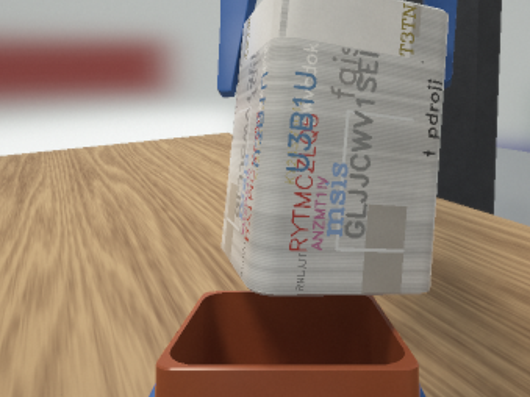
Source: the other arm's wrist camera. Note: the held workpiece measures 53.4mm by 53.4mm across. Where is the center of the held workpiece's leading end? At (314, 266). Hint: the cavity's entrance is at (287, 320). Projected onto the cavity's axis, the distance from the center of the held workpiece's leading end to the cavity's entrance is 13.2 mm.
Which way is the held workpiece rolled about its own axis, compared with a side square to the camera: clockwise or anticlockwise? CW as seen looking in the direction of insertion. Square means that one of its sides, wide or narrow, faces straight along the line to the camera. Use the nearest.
anticlockwise
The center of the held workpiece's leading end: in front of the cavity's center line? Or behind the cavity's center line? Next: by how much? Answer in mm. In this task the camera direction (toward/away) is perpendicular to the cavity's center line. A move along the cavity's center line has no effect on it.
9.2 mm behind
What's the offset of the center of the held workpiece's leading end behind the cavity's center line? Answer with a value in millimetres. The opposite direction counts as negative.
+9.2
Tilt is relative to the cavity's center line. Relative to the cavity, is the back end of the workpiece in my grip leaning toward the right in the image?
Yes
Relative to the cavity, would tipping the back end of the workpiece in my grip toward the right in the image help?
No
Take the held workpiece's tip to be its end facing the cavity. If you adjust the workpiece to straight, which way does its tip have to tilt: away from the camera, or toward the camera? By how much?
Toward the camera, 2.0 degrees
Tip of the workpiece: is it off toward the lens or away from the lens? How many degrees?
Away from the lens, 2.0°
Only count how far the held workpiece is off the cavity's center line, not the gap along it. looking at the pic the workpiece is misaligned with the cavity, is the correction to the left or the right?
to the left
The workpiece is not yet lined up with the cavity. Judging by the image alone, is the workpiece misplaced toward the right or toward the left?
Toward the right
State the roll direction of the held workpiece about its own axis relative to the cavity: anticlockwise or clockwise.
anticlockwise
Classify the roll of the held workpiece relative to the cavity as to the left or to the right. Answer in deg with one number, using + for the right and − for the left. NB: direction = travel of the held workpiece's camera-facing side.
+17.9
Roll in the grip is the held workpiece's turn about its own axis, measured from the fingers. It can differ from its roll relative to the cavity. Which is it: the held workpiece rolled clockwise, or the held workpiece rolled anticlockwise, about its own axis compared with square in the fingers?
anticlockwise
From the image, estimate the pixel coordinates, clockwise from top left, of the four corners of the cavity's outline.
(207, 292), (366, 292), (414, 365), (160, 365)
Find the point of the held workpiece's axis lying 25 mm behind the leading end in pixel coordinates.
(321, 187)
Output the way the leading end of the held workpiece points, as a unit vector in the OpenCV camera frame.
[-0.09, 0.99, -0.07]
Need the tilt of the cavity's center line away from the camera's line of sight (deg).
71.2
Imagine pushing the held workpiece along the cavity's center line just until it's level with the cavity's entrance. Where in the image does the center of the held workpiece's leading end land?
(314, 310)
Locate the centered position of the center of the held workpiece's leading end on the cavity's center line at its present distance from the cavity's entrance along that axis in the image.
(287, 273)
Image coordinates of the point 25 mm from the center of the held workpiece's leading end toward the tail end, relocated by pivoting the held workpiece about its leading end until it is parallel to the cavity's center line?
(314, 187)
